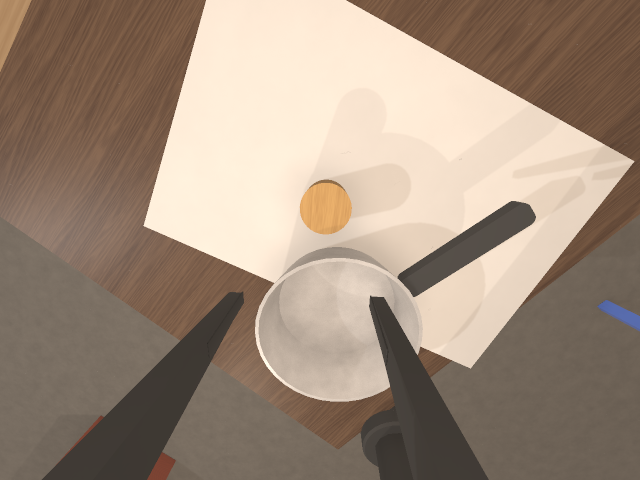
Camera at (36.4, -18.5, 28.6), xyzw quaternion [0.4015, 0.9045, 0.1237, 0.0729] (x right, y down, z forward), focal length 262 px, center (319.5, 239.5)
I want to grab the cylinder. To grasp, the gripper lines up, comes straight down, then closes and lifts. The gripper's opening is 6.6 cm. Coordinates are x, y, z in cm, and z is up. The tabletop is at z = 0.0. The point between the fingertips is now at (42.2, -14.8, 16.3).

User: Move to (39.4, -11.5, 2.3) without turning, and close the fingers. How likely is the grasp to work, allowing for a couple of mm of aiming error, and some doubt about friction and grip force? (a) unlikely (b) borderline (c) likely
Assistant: a

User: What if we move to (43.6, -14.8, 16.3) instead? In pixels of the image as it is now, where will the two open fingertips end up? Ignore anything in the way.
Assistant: (228, 314) and (350, 318)

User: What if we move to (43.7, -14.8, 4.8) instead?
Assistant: (271, 248) and (340, 250)

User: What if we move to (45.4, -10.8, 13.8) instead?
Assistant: (274, 346) and (372, 349)

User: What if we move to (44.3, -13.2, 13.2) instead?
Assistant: (259, 310) and (357, 313)

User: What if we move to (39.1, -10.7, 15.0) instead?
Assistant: (340, 293) and (457, 296)

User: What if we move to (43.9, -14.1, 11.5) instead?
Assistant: (258, 285) and (349, 287)

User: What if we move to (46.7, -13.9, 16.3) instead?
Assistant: (209, 358) and (324, 363)

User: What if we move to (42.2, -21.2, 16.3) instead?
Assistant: (140, 216) and (275, 220)
